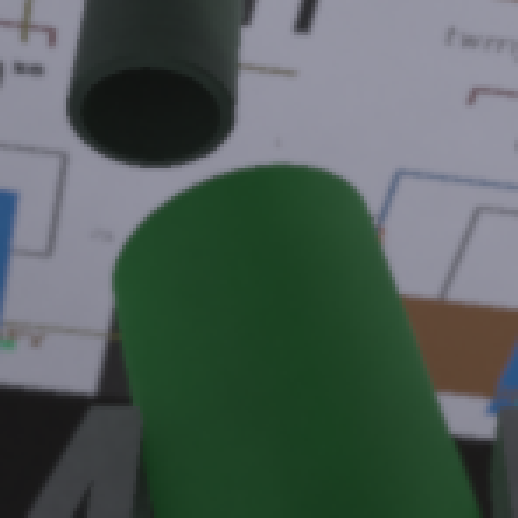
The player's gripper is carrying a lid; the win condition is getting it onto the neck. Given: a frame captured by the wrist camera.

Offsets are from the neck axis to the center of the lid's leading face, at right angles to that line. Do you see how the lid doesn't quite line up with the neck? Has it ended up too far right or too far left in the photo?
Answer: It's ended up too far right.

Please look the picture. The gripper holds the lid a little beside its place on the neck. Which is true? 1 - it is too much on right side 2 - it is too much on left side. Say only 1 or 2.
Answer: 1

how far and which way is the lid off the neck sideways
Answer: 7.5 mm right

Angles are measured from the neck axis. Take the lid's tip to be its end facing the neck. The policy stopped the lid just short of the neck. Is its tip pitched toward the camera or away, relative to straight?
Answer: Its tip is pitched away from the camera.

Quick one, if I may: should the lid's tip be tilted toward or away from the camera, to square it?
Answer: Toward

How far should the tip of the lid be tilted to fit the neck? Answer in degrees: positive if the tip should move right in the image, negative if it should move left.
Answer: +16°

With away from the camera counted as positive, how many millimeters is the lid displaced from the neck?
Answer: 1.9 mm
